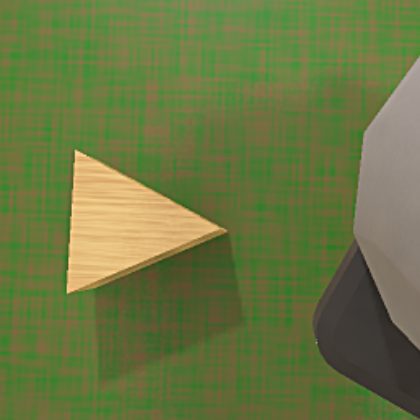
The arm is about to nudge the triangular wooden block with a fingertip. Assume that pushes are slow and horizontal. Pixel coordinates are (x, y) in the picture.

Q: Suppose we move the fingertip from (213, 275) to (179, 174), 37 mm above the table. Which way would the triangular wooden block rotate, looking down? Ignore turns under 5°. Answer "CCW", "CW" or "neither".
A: CCW
